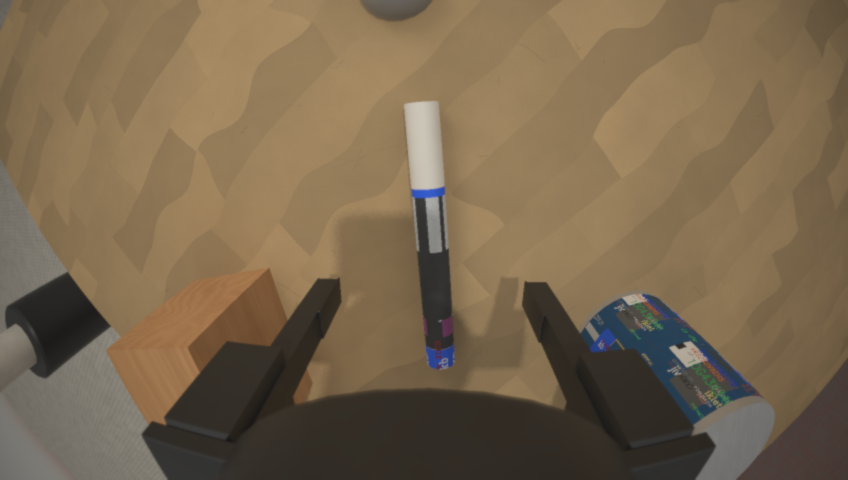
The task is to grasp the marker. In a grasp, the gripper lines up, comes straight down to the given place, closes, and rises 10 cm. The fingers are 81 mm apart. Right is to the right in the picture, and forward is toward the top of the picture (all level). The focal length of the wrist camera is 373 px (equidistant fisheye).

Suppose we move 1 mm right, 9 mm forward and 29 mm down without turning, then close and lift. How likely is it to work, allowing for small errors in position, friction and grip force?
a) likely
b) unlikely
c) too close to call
c
